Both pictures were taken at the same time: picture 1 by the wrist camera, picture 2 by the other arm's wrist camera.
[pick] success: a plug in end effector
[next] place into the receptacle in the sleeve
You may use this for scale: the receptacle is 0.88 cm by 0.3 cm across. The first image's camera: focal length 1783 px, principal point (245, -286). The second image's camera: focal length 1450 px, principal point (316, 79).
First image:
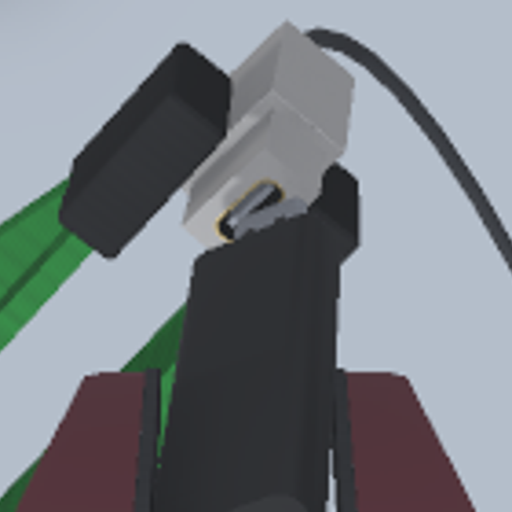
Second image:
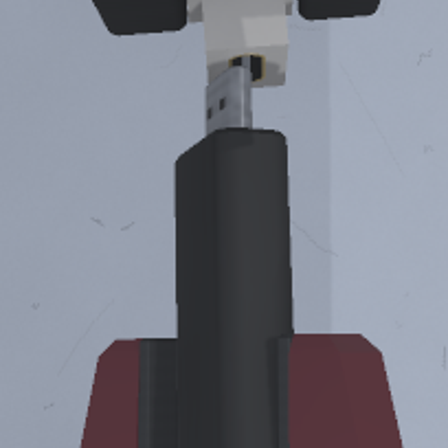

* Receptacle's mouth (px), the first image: (249, 210)
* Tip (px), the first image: (271, 215)
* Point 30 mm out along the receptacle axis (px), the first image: (208, 406)
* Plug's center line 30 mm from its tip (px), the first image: (248, 423)
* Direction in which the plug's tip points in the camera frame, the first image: [0.08, -0.35, 0.93]
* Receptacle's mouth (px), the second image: (246, 68)
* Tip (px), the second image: (227, 77)
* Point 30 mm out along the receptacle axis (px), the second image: (273, 380)
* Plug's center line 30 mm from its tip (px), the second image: (234, 387)
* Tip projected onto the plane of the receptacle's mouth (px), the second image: (227, 74)
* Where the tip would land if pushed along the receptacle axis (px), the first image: (272, 214)
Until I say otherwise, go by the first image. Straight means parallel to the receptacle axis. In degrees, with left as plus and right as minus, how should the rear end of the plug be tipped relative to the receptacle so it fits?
+2.7°
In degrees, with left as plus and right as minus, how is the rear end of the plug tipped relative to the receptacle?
-2.7°
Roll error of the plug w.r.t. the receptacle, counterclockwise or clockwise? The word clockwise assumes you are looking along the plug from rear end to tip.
Clockwise
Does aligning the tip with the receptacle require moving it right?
No
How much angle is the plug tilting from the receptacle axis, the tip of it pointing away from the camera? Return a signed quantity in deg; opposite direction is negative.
-1.6
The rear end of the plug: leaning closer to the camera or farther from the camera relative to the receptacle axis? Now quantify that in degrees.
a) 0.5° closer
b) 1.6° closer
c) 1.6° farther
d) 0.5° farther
c
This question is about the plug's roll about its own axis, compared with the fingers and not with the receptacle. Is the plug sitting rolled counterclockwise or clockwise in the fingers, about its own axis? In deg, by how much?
Counterclockwise, 28.3°
